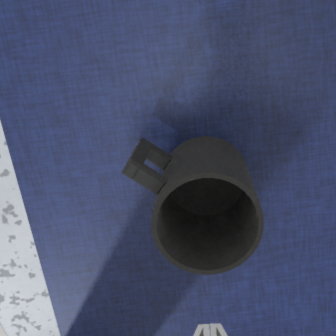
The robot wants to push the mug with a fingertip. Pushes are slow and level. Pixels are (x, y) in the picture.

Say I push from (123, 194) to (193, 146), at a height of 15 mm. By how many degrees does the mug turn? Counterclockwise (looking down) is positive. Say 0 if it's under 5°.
-34

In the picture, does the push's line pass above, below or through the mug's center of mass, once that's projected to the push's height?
Above it
